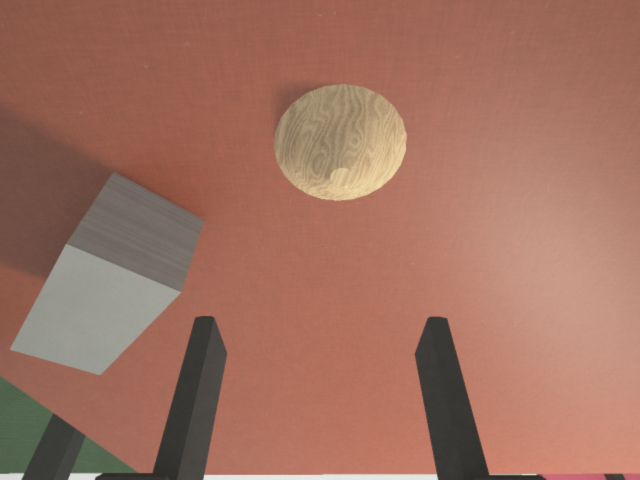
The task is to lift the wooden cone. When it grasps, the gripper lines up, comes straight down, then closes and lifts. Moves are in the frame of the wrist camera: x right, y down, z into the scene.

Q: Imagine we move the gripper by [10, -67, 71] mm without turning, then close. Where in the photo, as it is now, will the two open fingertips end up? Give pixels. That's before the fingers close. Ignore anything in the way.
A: [275, 175] and [404, 175]

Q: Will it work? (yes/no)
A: no
